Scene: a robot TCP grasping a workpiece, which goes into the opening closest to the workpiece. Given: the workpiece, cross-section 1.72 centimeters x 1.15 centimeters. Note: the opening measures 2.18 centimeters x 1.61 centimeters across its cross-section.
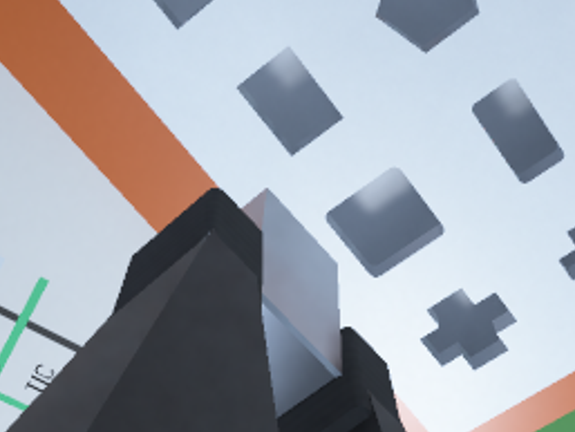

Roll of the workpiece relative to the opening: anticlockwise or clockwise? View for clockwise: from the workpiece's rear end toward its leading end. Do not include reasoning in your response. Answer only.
Anticlockwise
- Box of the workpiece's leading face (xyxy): [219, 191, 331, 297]
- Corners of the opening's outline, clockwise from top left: (235, 87), (288, 45), (343, 117), (291, 156)
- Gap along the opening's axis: 83 mm
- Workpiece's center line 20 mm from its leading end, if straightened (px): (270, 304)
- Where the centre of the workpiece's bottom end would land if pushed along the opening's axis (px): (289, 102)
